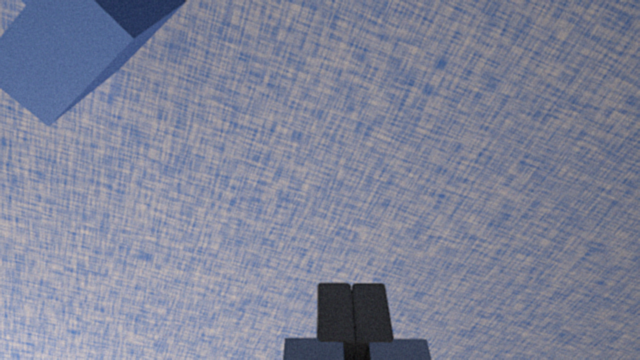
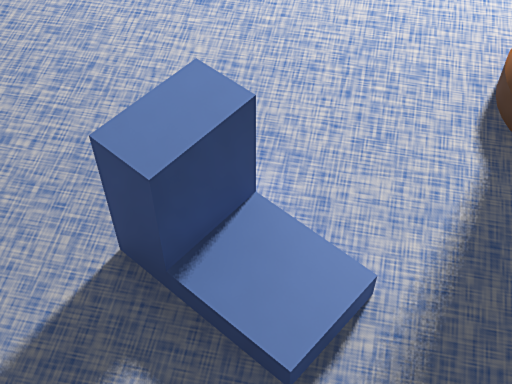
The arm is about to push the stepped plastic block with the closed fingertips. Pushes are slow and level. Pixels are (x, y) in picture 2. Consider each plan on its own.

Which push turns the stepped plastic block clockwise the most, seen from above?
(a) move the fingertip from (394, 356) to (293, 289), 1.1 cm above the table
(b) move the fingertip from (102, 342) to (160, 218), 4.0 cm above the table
(b)

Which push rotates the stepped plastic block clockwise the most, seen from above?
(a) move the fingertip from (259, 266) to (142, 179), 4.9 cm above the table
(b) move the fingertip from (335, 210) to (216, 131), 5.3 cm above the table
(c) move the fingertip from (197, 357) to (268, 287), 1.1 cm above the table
(a)
